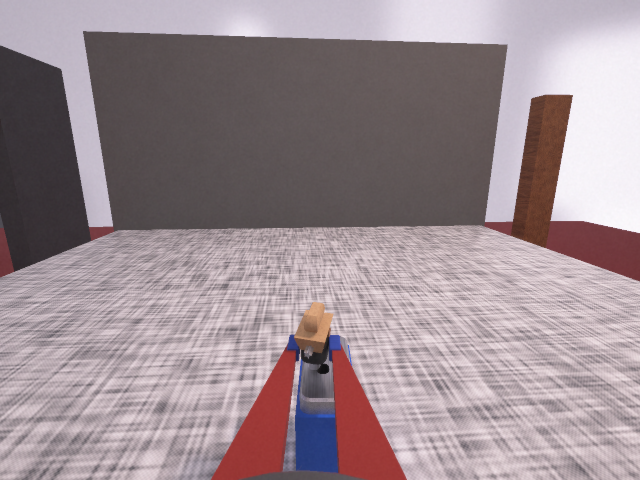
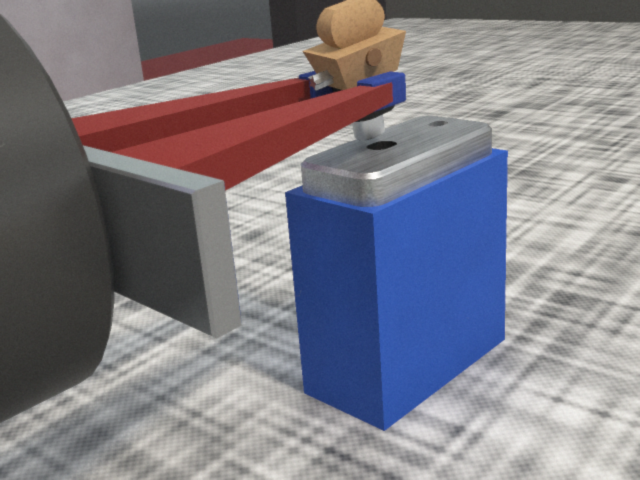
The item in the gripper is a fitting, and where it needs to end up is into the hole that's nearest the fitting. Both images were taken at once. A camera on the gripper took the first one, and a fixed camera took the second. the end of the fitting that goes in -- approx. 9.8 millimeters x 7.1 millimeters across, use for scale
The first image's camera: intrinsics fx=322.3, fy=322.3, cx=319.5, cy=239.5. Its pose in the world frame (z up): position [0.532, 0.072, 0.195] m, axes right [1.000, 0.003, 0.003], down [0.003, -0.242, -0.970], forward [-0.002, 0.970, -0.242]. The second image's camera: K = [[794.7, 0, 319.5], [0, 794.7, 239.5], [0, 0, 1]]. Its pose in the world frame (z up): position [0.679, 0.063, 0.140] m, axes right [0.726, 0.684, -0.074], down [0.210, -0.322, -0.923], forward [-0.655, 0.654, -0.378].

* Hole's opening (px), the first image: (322, 368)
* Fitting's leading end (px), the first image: (314, 364)
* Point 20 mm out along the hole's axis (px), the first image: (323, 337)
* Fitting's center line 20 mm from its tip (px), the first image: (314, 336)
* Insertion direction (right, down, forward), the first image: [0.00, 0.97, 0.24]
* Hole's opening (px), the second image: (381, 145)
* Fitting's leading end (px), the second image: (369, 134)
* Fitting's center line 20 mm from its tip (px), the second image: (358, 69)
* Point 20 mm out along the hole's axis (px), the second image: (378, 76)
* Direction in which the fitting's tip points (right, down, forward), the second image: [0.19, 0.85, 0.49]
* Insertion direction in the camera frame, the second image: [0.07, 0.92, 0.38]
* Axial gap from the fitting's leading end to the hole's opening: 2.6 mm
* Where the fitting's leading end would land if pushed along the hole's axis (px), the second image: (370, 142)
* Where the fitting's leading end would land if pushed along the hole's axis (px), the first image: (314, 367)

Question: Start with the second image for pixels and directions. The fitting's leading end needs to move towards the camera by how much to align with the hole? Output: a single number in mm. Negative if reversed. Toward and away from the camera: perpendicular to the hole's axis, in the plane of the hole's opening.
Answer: 3.6

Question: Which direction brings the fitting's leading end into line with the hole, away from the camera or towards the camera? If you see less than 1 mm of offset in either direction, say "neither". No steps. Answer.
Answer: Towards

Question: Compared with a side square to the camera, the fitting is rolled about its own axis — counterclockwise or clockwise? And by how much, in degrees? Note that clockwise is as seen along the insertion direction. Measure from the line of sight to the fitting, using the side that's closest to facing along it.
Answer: 34° counterclockwise

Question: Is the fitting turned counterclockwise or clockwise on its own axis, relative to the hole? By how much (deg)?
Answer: 13° clockwise

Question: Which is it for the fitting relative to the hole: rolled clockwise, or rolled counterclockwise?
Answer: Clockwise

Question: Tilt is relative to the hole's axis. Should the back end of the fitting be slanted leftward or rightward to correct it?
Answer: It should be slanted rightward.

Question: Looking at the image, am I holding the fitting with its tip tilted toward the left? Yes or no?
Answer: No

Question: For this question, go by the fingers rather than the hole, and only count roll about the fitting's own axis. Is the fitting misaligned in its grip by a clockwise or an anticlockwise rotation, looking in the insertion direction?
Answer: Clockwise

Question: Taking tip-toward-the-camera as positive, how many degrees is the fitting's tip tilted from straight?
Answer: -8 degrees

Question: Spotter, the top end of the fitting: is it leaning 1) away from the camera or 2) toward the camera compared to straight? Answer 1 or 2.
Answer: 2

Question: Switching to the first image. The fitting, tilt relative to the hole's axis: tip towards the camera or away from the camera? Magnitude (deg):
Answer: 10° away

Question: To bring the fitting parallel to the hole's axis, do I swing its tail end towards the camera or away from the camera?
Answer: Away

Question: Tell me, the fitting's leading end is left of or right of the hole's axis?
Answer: Left

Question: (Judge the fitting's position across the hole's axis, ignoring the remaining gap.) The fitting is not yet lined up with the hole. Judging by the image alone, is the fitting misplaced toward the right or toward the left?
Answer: Toward the left
